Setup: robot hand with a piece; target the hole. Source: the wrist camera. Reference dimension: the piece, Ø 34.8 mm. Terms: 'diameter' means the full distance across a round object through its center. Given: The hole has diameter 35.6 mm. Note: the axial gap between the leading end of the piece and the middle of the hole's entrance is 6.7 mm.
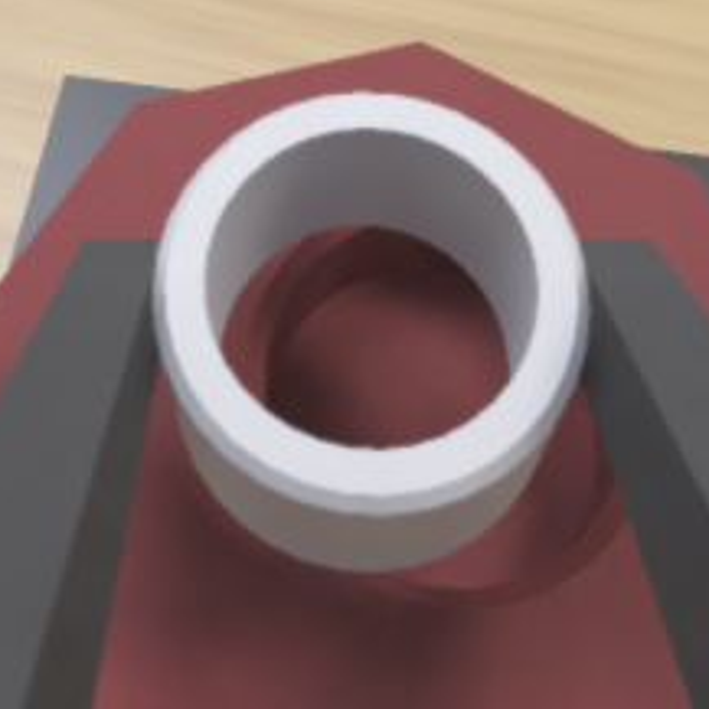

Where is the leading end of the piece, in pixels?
(363, 360)
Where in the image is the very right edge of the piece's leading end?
(550, 422)
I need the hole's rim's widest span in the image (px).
388 px
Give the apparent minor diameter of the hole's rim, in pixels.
356 px
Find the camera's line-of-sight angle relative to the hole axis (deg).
19.9°
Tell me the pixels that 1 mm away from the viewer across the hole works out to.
10.3
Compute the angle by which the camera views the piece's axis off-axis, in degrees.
19.8°
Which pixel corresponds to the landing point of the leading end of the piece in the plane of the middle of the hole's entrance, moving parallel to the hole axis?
(358, 384)
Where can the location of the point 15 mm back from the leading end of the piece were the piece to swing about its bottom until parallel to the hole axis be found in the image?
(375, 297)
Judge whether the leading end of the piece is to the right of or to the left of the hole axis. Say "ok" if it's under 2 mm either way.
Left
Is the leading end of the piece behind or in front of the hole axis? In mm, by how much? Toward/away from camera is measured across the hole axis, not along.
In front, 3.6 mm
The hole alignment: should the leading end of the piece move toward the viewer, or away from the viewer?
Away
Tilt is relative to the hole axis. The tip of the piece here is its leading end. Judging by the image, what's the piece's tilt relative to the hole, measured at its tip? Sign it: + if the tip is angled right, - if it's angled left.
2.2°
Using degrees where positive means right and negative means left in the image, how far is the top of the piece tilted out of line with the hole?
-2.2°
